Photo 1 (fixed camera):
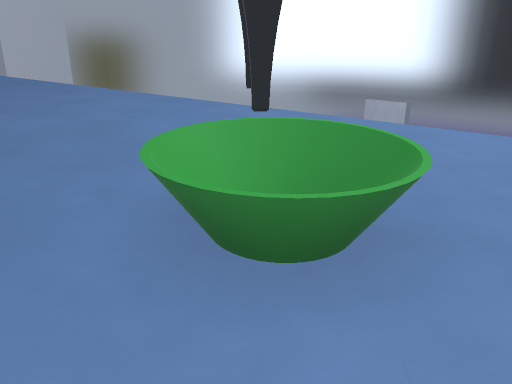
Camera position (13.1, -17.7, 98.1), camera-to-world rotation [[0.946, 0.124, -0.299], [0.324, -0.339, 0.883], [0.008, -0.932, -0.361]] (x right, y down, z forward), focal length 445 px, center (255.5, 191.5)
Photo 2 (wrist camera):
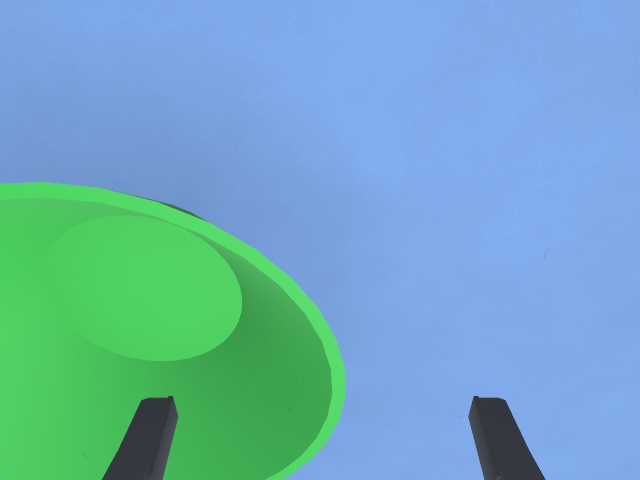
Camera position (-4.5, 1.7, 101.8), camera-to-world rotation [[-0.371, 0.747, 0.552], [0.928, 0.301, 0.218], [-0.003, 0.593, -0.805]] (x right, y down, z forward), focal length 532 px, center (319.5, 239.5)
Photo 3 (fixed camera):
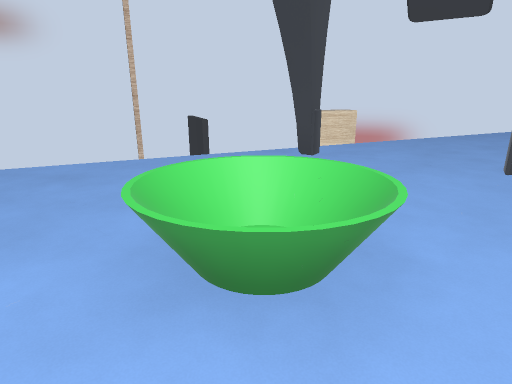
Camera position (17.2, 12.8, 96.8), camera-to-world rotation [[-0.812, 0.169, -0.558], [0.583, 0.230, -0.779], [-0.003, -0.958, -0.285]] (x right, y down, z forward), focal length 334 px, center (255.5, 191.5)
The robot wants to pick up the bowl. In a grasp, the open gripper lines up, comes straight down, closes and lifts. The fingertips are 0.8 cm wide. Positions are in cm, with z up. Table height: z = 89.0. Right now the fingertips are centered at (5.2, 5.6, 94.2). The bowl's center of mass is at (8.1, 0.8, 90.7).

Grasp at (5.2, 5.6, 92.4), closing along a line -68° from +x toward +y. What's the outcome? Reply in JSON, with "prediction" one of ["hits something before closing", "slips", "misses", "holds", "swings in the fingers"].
{"prediction": "swings in the fingers"}
